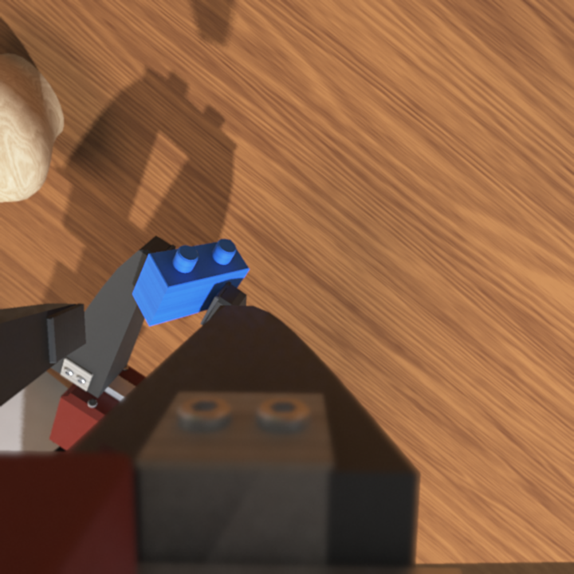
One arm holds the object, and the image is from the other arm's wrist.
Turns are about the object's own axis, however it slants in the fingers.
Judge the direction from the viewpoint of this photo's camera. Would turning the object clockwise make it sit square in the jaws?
no
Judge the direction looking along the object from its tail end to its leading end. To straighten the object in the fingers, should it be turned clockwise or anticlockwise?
clockwise
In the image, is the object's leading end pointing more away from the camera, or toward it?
toward
